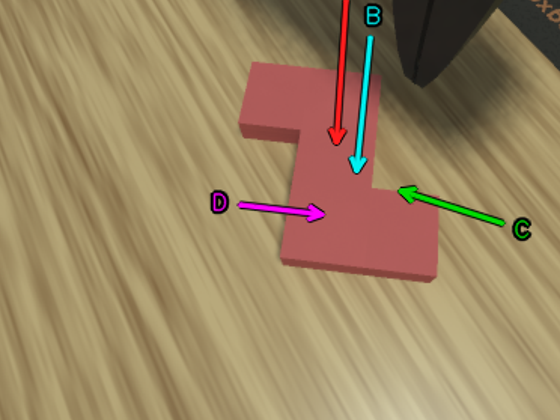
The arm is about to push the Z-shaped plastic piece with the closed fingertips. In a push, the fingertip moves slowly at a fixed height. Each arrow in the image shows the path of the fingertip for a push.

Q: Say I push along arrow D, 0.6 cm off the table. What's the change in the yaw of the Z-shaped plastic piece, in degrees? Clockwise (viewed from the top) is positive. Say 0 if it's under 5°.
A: -20
